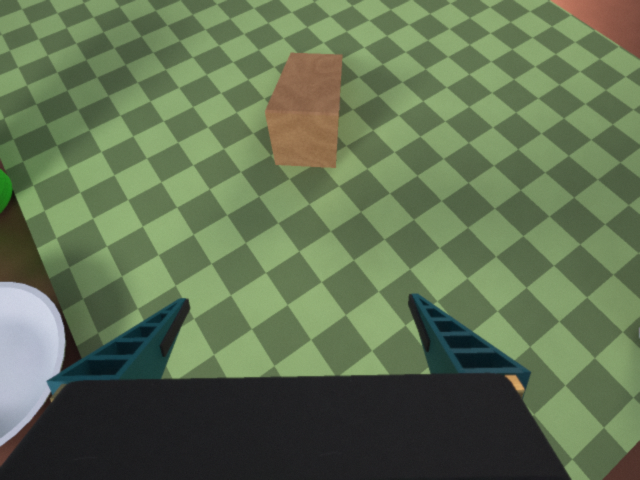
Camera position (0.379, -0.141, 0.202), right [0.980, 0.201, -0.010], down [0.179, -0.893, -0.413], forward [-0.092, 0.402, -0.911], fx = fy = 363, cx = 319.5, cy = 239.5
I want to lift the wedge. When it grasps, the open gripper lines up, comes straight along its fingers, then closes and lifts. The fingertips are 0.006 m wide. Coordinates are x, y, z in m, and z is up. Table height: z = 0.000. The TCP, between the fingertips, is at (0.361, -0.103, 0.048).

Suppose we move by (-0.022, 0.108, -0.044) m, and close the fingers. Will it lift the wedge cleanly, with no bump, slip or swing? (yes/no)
yes
